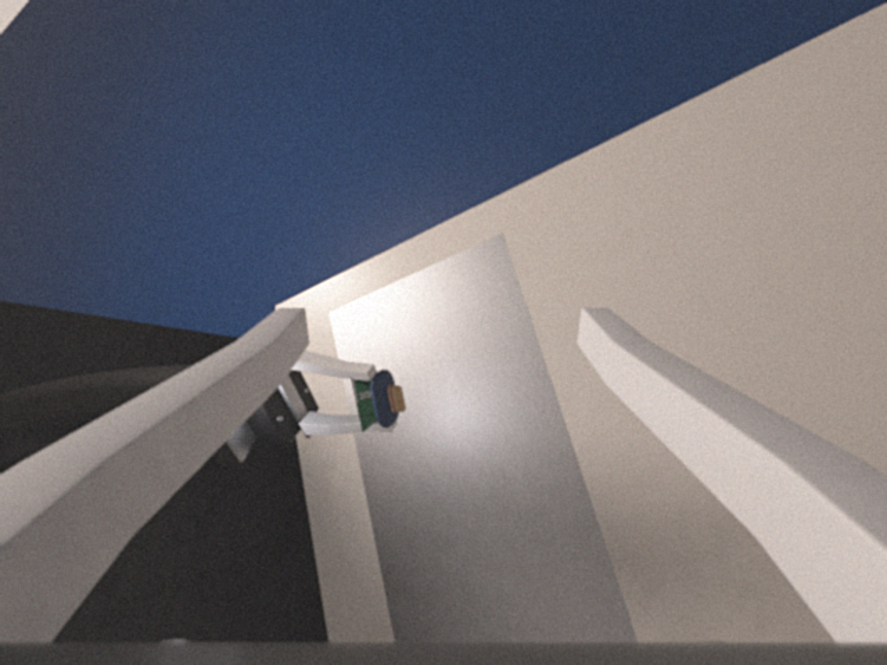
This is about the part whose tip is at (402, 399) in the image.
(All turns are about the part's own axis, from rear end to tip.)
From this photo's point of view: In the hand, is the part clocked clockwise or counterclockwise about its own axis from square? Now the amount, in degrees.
clockwise, 18 degrees
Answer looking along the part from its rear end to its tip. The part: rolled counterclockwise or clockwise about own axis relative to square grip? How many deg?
counterclockwise, 18 degrees
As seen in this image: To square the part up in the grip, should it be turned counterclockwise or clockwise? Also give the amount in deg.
counterclockwise, 18 degrees
